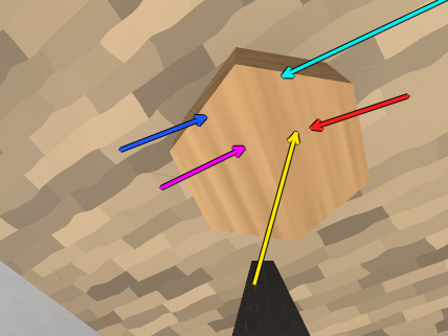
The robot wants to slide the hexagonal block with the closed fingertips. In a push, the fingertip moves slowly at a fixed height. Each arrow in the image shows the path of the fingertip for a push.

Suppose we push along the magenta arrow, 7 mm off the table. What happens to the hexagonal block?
It slides along with almost no turn.
